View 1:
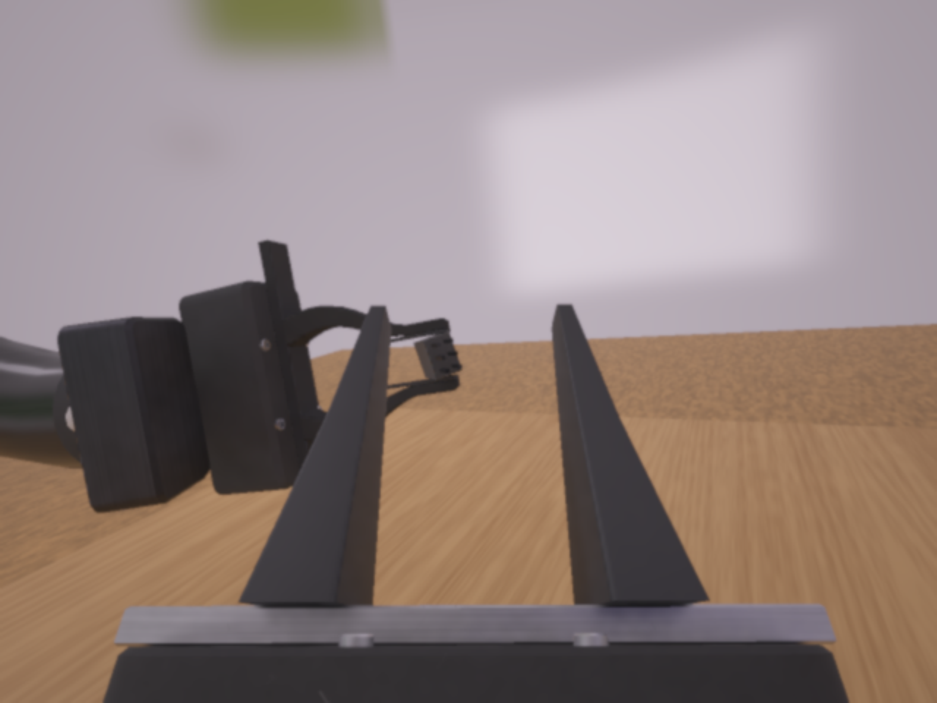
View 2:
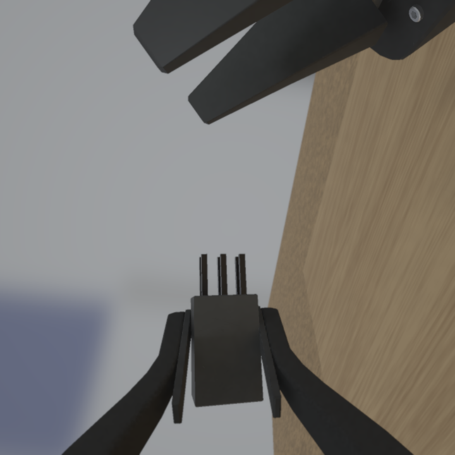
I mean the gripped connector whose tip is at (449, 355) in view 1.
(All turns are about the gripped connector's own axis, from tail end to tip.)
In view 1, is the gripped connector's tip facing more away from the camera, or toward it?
Toward
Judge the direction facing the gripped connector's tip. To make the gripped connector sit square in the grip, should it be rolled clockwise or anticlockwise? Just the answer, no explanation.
Clockwise
